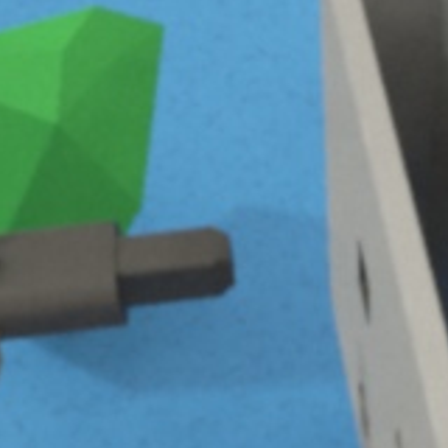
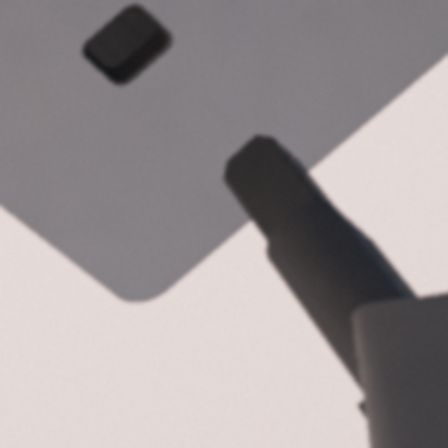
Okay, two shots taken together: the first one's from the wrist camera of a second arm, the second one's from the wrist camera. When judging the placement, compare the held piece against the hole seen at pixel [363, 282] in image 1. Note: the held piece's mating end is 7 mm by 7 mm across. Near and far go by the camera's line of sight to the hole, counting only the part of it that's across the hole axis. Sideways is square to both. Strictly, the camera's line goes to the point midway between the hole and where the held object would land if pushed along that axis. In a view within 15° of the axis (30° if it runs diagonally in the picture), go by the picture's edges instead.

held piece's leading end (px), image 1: [232, 259]
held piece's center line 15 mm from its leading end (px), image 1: [118, 273]
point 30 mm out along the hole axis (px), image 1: [124, 313]
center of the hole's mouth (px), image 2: [128, 45]
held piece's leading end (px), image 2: [252, 158]
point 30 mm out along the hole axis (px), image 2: [239, 223]
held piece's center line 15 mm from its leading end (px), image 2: [324, 254]
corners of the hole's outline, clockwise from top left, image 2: [79, 49], [134, 2], [175, 41], [121, 87]
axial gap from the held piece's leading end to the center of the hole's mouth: 15.8 mm
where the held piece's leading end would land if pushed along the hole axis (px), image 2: [194, 72]
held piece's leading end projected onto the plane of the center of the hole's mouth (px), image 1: [351, 244]

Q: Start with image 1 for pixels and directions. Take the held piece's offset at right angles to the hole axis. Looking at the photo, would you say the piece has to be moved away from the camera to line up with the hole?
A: No

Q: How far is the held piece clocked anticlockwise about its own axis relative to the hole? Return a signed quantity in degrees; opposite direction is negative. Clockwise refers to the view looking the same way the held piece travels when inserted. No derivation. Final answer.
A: 1.0

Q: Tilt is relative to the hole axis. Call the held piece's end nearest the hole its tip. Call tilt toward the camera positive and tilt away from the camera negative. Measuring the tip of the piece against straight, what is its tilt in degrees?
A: +3.4°

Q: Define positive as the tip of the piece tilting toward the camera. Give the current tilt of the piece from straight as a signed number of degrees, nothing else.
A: 3.4
